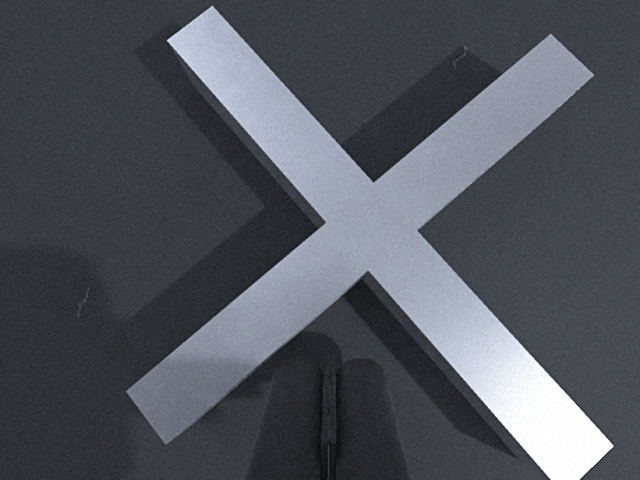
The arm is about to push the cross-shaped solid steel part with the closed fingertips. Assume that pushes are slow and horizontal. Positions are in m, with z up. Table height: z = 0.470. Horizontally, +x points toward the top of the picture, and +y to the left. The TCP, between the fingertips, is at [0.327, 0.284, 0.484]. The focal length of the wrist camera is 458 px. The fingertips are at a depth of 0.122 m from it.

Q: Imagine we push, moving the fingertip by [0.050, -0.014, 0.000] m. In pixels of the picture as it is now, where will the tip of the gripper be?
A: [377, 195]

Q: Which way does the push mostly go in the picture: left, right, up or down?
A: up

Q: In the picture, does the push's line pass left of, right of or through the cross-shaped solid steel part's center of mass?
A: Through it

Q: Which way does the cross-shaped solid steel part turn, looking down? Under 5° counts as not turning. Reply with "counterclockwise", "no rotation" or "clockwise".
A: no rotation

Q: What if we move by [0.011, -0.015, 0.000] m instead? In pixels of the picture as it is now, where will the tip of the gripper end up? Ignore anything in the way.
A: [385, 334]

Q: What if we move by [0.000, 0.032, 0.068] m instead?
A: [65, 448]

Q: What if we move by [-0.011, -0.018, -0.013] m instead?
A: [390, 412]

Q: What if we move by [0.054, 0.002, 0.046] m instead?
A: [316, 110]

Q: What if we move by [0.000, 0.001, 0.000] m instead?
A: [324, 377]
